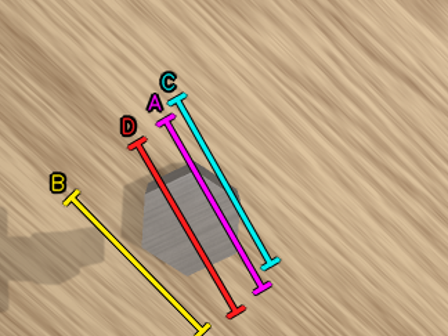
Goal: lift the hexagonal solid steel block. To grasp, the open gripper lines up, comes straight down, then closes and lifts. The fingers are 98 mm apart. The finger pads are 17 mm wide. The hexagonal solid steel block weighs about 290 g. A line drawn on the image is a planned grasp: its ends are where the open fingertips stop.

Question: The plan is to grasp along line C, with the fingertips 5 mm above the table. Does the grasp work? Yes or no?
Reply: No
